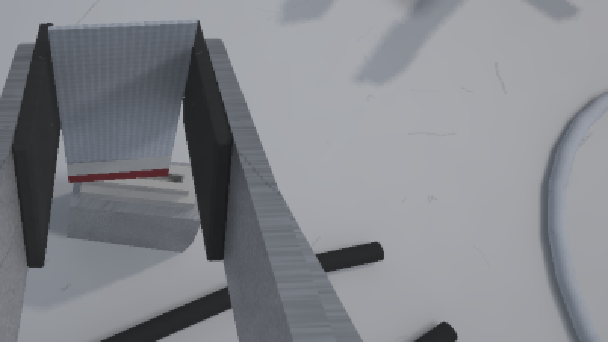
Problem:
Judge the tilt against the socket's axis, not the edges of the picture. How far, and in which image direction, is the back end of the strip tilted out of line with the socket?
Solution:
2° to the right
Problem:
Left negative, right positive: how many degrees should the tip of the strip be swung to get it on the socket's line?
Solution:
2°
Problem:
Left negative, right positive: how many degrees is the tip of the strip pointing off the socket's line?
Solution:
-2°
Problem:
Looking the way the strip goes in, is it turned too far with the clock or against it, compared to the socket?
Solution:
Against it
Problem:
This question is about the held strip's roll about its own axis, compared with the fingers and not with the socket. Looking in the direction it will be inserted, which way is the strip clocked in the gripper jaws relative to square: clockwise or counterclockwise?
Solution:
Counterclockwise
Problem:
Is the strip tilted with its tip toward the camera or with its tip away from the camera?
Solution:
It's tilted 6° with its tip toward the camera.
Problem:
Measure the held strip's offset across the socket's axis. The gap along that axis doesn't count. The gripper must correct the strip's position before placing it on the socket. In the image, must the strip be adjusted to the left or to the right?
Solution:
To the right
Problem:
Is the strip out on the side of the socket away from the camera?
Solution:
No
